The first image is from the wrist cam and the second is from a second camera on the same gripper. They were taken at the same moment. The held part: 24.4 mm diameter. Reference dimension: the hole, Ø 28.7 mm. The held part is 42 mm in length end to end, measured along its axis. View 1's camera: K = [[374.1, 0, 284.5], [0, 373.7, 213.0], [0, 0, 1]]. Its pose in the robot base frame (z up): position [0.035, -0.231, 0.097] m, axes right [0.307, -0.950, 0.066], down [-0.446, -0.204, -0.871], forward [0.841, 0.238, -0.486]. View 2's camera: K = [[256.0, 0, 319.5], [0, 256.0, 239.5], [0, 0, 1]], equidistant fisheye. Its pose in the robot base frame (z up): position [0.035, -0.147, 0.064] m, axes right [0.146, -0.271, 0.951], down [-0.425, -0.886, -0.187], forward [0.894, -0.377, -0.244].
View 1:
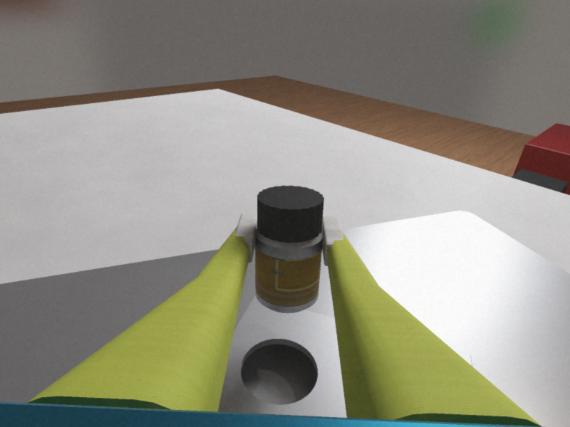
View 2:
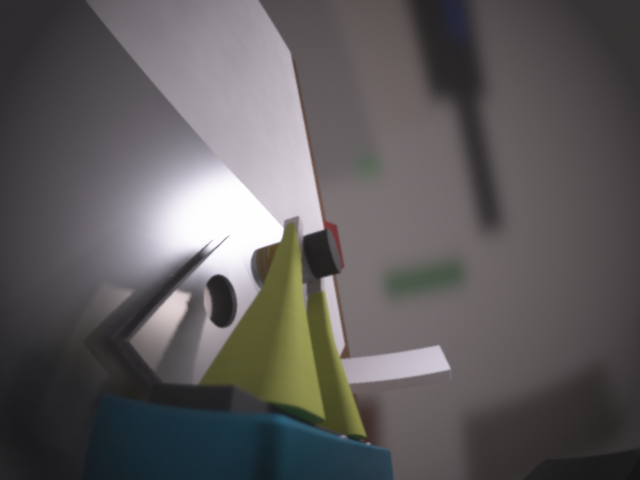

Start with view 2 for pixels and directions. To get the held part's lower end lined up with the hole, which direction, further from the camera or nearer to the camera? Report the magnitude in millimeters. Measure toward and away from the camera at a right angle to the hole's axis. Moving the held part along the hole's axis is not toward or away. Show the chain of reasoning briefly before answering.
View 2: leading end at (260, 271), hole at (221, 301)
View 1: leading end at (286, 296), hole at (279, 368)
Let g be the gap along the axis, d the offset away from view 2's camera, and s the offset downward in view 2
s ≈ -13.1 mm
In view 2 it looks 22.4 mm out along the axis: 0.79 g + 0.61 d + 0.04 s = 22.4
In view 1 it looks 0.4 mm across the axis (right is positive): 0.71 d + 0.71 s = 0.4
Solving: g = 18.5 mm, d = 13.7 mm
Answer: nearer, 13.7 mm
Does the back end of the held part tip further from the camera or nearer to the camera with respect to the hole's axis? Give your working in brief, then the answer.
Leading end at (260, 271)
30 mm back along its center line: (312, 256)
If it were straight, that would be at (312, 262)
The difference has a component of 0.7 px further from the camera
At about 0.58 px/mm, that's 0.7 / 0.58 = 1.2 mm
Its back end leans asin(1.2 / 30) = 2° that way, so its leading end points nearer to the camera
Answer: further
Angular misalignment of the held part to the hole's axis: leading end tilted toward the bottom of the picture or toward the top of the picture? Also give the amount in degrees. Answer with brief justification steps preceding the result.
Leading end at (260, 271)
30 mm back along its center line: (312, 256)
If it were straight, that would be at (312, 262)
The difference has a component of 5.8 px toward the top of the picture
At about 1.99 px/mm, that's 5.8 / 1.99 = 2.9 mm
Its back end leans asin(2.9 / 30) = 6° that way, so its leading end points toward the bottom of the picture
Answer: down, 6°
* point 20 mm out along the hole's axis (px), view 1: (282, 329)
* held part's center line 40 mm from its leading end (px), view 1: (290, 201)
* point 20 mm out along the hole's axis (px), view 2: (253, 297)
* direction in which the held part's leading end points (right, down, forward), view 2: [-0.94, 0.28, 0.19]
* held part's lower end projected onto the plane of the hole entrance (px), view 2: (232, 275)
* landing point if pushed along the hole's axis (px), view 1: (283, 330)
